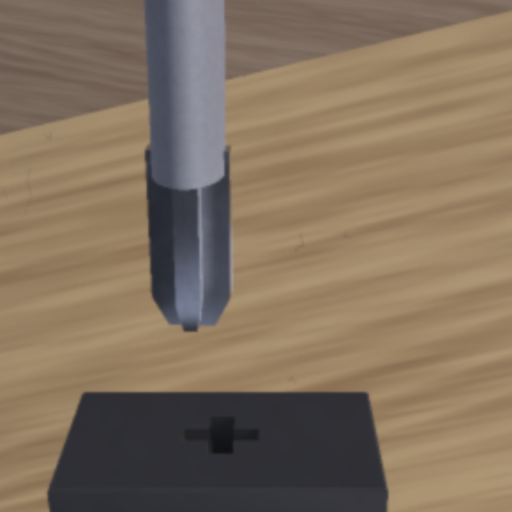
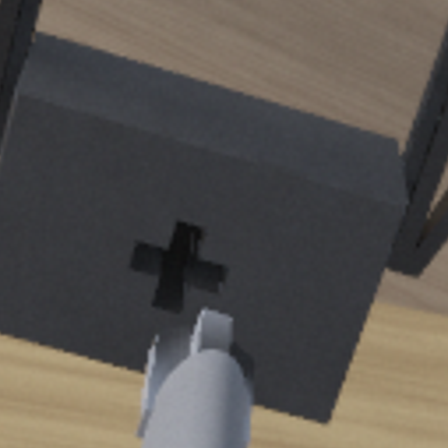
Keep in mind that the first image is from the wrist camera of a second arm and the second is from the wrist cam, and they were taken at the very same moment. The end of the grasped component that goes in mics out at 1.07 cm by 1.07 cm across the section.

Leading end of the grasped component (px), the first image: (192, 322)
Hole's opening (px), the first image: (221, 434)
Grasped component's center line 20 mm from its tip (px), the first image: (189, 178)
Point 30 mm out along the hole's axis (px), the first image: (216, 236)
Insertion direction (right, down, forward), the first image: [0.00, 0.87, 0.49]
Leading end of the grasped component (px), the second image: (203, 340)
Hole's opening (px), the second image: (178, 268)
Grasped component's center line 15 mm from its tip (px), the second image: (197, 400)
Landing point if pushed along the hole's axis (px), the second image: (208, 277)
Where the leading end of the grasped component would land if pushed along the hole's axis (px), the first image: (197, 434)

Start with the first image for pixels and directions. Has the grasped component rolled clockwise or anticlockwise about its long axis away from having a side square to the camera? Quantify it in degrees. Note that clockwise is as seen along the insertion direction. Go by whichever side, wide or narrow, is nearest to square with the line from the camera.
6° clockwise

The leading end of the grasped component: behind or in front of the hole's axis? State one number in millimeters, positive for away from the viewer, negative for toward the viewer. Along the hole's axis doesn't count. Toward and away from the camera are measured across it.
0.4

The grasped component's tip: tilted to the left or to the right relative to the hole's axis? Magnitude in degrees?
1° left

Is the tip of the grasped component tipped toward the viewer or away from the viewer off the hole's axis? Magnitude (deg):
0°
